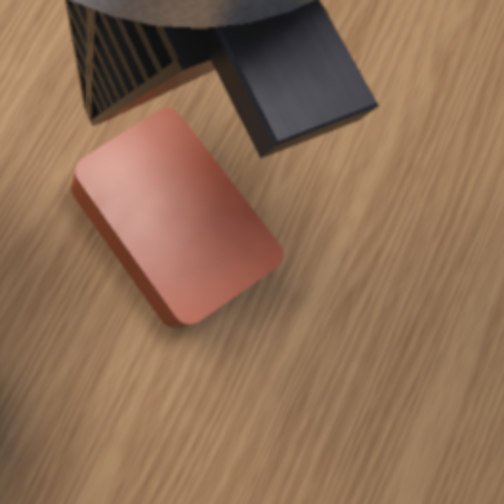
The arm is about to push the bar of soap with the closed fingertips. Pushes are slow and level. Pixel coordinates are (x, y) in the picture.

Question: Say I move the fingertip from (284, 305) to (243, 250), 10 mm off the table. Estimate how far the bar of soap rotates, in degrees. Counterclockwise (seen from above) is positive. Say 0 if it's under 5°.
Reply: 10
